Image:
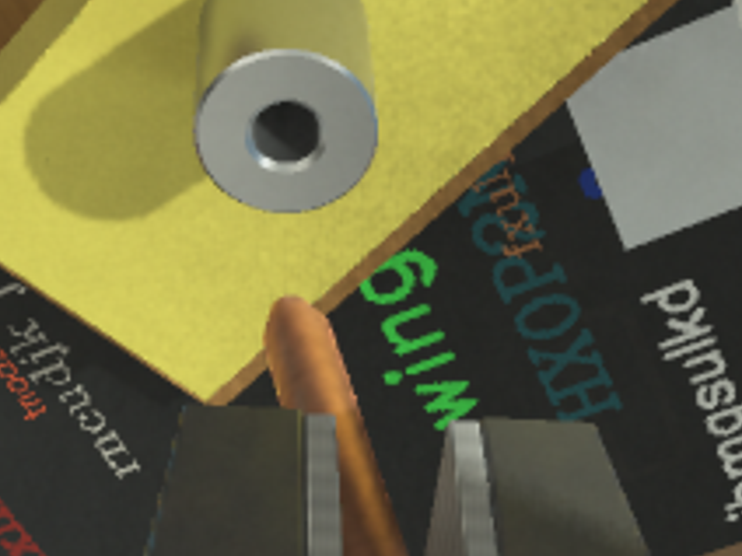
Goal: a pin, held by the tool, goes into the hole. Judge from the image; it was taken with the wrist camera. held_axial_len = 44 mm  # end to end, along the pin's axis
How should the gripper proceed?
Tilt the pin's back end 10 degrees left, pivoting on its leading end. Shift the pin 1.1 mm towards the camera. Then guide it straight in.
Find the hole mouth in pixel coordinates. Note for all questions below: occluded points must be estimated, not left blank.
(286, 136)
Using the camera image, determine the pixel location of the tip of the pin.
(289, 311)
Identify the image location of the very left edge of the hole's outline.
(251, 137)
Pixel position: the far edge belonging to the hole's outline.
(287, 166)
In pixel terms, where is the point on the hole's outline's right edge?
(320, 135)
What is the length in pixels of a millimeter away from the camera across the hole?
9.9
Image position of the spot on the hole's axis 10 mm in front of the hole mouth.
(288, 197)
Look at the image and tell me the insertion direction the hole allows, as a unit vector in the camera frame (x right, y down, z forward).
[-0.03, -0.70, 0.72]
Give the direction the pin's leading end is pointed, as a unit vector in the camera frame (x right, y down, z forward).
[-0.21, -0.70, 0.68]
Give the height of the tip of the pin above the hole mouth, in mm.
24.9 mm
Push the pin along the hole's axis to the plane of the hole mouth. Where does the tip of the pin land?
(284, 147)
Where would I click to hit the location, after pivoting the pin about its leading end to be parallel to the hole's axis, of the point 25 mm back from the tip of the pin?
(294, 525)
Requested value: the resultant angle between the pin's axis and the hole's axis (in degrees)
10 degrees
